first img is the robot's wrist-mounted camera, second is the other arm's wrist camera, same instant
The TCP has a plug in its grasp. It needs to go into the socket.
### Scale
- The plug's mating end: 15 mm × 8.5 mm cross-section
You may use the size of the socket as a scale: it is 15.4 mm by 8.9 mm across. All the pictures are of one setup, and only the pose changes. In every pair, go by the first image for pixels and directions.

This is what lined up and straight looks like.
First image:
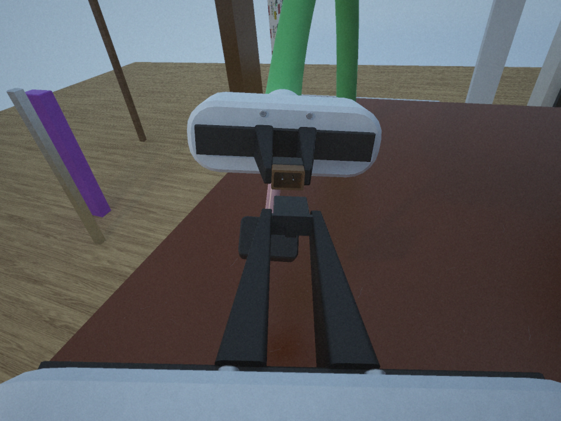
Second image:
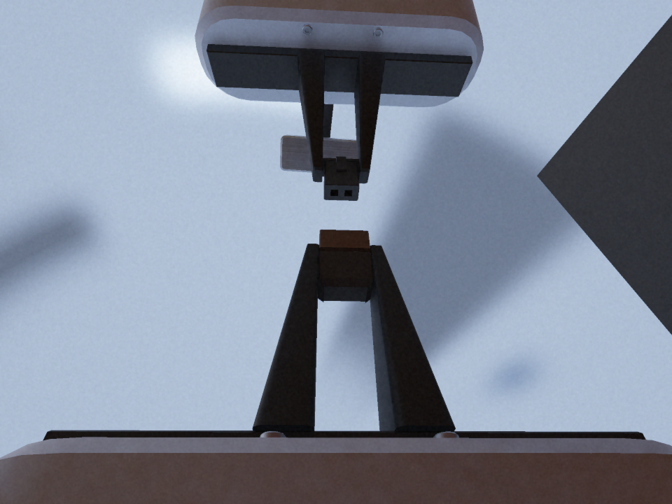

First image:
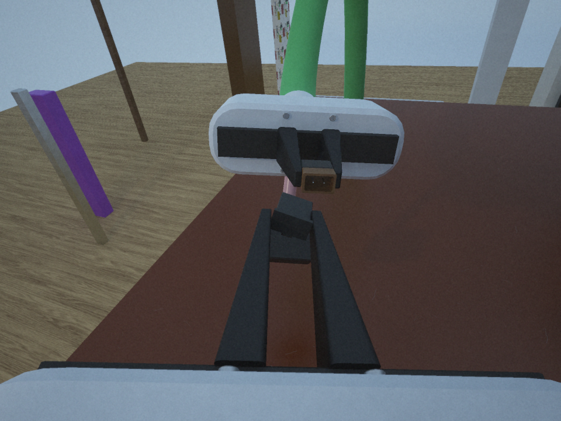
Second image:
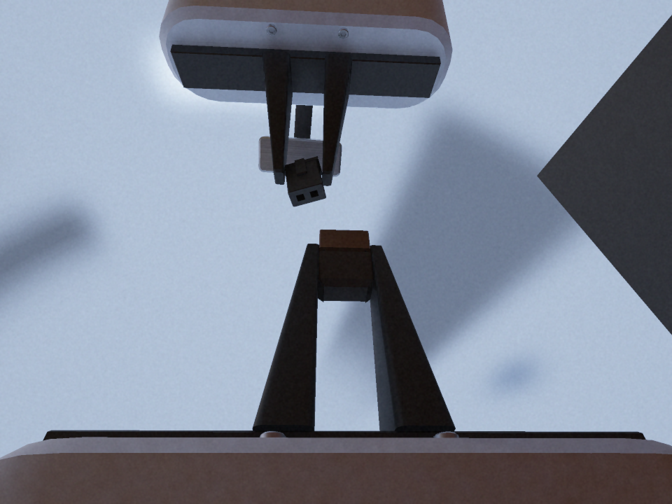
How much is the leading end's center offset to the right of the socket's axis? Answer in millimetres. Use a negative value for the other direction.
-14
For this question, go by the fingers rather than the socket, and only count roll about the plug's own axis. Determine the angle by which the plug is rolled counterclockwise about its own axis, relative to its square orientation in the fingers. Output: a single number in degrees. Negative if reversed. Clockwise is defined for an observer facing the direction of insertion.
-14.6
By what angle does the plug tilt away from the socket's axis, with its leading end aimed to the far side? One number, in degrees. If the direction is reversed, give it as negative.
+2.3

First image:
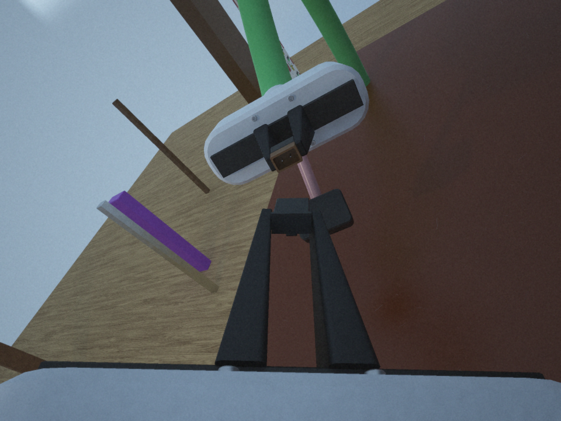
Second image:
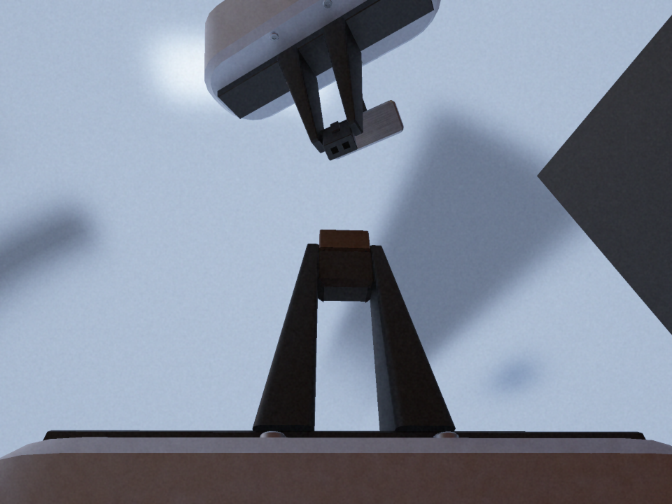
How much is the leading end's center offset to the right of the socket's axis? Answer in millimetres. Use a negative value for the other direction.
+1
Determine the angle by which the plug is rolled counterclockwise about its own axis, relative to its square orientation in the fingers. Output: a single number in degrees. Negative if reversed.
+5.3
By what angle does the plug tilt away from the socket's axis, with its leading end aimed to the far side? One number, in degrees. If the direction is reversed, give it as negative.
+6.2

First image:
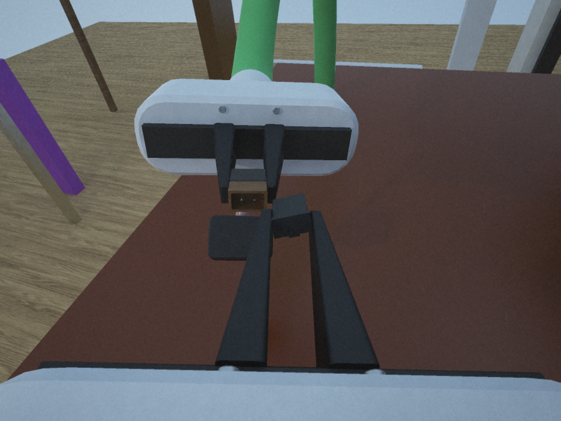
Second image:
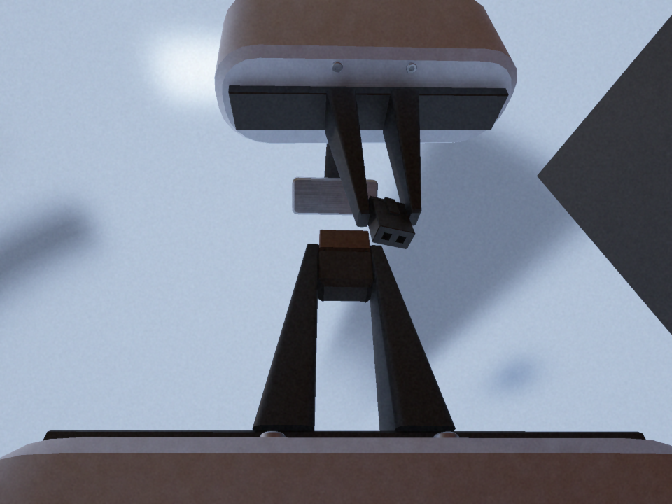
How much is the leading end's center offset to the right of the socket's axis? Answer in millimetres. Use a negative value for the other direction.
+19
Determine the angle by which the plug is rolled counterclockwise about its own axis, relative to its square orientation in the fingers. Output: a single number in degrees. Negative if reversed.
+15.6
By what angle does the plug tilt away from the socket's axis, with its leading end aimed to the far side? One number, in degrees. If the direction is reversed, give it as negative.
+6.1
